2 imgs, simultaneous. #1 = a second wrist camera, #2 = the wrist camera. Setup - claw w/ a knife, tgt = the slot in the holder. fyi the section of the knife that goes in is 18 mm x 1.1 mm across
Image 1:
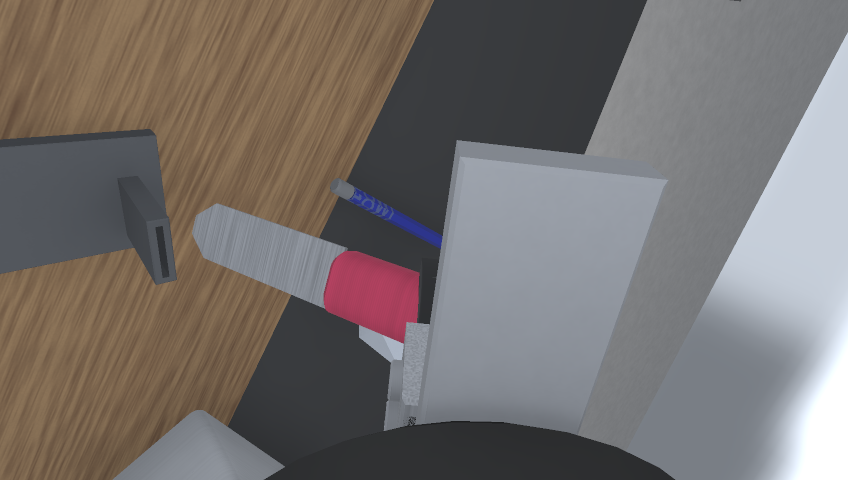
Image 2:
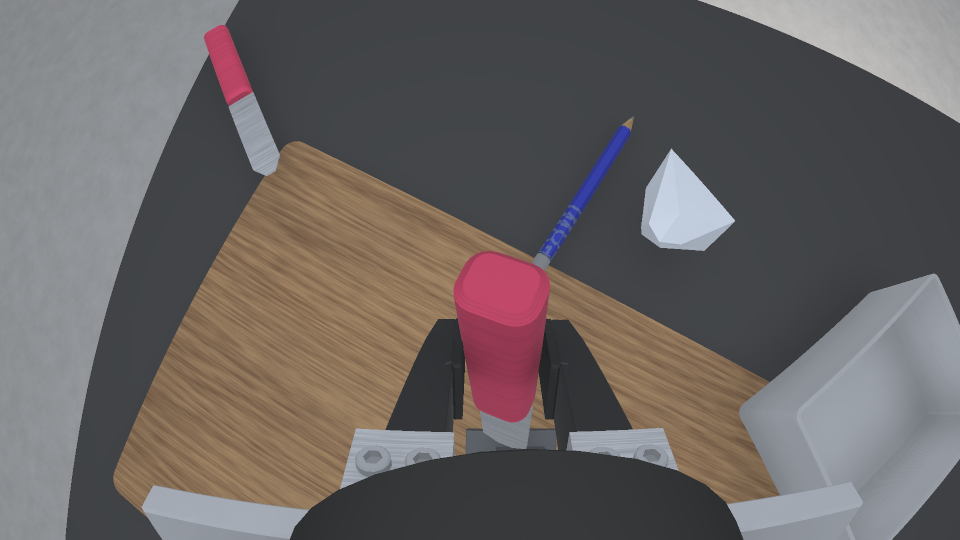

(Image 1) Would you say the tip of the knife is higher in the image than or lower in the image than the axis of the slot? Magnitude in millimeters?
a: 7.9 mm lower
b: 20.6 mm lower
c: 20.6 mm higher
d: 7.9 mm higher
d
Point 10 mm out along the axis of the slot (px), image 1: (171, 266)
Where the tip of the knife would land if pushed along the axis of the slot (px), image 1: (191, 220)
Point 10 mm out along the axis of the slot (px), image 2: (529, 470)
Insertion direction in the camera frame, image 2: [0.00, 0.21, 0.98]
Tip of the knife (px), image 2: (505, 444)
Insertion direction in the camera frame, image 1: [-0.63, -0.42, 0.66]
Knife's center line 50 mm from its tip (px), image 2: (504, 406)
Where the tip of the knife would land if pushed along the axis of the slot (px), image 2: (504, 443)
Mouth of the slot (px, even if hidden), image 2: (527, 466)
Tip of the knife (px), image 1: (194, 224)
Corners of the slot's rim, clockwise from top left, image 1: (155, 227), (162, 225), (169, 276), (162, 278)

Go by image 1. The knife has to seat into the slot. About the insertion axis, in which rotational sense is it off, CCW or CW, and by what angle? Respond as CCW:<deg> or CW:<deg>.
CW:23

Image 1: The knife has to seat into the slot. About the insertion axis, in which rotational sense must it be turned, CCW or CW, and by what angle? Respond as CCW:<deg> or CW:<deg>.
CCW:23

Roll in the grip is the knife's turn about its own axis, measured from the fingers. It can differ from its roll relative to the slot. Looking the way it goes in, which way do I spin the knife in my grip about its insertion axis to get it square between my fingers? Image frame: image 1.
Counterclockwise
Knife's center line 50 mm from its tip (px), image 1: (312, 269)
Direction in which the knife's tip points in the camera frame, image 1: [-0.86, -0.27, 0.42]
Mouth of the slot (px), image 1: (162, 252)

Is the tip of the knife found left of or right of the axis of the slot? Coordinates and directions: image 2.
Left

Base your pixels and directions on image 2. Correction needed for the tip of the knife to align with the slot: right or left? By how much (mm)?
Right, 9.3 mm
